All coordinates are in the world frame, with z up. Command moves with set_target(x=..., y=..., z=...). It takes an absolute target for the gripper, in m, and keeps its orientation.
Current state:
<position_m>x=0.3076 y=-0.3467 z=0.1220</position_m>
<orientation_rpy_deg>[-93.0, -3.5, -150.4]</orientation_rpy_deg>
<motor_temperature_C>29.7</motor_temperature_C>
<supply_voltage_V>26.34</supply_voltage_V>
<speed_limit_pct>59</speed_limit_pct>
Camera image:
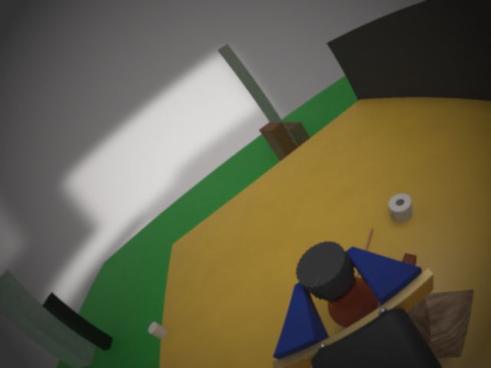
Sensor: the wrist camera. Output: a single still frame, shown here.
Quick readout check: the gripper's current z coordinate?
0.1220 m
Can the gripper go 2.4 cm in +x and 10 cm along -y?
set_target(x=0.3316, y=-0.4467, z=0.1220)
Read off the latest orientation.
[-93.0, -3.5, -150.4]
